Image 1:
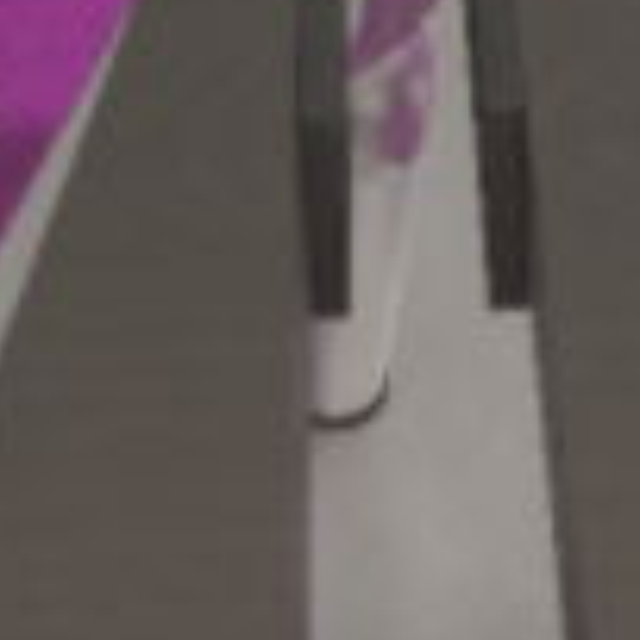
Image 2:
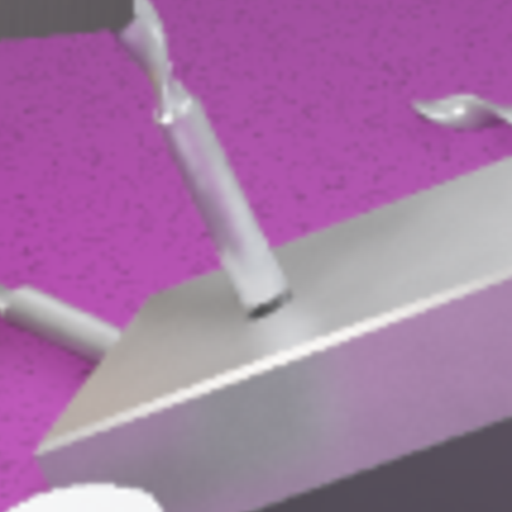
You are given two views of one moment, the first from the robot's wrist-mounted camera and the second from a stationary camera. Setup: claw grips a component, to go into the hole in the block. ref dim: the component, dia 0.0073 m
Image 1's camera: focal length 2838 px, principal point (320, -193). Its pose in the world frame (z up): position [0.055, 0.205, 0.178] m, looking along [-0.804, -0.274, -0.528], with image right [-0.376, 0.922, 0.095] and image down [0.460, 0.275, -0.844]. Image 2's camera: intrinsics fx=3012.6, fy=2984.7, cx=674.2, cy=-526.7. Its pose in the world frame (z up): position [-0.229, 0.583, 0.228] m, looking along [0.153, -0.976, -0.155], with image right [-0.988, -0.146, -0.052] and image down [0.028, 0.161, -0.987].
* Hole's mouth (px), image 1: (336, 384)
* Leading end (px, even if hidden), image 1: (333, 374)
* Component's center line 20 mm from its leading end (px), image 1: (353, 238)
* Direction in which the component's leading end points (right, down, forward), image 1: [-0.06, 0.62, 0.78]
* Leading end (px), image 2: (265, 296)
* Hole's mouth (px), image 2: (270, 305)
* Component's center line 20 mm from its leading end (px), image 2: (212, 186)
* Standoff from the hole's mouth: 2 mm
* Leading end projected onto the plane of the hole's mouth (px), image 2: (270, 305)
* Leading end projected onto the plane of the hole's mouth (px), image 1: (334, 383)
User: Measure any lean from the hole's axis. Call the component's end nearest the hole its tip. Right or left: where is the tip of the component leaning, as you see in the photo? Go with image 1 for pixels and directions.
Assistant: left
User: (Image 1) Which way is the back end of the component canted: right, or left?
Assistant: It's canted right.
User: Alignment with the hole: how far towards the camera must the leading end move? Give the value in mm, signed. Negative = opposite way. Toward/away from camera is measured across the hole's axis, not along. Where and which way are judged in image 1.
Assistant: 0
